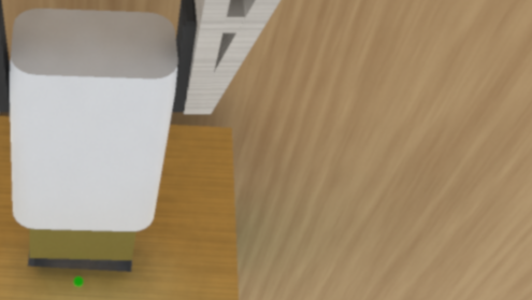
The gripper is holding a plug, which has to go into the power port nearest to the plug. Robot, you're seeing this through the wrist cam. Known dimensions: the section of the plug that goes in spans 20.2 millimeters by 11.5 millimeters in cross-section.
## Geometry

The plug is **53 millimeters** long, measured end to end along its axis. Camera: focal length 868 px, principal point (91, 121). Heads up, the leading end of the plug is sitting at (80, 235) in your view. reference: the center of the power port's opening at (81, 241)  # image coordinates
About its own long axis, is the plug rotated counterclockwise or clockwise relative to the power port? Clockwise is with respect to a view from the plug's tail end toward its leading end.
counterclockwise
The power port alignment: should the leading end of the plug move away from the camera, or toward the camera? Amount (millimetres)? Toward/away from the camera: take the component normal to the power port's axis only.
away, 0.2 mm
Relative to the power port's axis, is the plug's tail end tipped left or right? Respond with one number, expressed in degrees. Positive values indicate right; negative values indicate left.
+3.0
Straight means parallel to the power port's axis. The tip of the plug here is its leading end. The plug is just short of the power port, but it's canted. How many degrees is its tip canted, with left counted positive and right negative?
+3.0°
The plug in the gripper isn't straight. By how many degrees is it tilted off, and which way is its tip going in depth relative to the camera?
7.6°, tip toward the camera
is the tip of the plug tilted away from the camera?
no
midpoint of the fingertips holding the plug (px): (91, 99)
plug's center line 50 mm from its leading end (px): (93, 54)
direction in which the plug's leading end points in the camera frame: [-0.05, 0.68, 0.73]
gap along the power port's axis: 3.0 mm
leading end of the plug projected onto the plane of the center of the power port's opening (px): (80, 242)
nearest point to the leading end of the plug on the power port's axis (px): (81, 235)
